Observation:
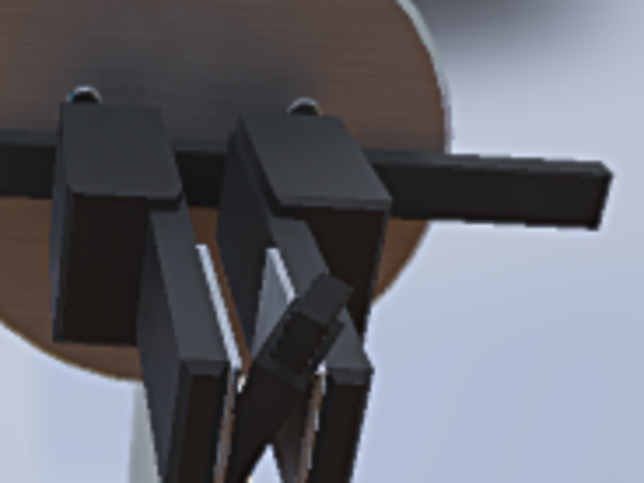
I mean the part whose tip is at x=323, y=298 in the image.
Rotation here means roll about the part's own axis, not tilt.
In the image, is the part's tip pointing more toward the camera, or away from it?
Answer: Toward

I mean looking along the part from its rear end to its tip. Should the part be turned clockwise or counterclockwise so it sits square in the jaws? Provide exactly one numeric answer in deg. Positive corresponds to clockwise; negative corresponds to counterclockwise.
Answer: 31

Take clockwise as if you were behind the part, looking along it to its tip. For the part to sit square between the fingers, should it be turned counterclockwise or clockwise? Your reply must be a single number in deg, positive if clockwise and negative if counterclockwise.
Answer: 31
